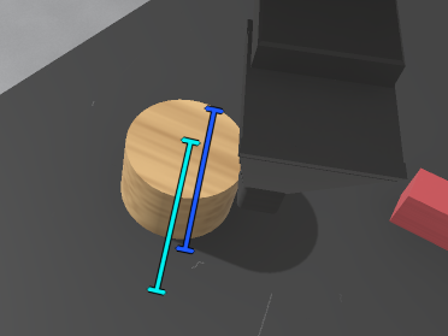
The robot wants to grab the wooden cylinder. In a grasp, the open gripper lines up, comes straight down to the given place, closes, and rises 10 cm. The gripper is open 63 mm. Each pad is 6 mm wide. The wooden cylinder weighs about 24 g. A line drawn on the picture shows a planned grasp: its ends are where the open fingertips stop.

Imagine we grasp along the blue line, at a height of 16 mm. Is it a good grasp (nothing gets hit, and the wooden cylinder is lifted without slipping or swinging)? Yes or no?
Yes
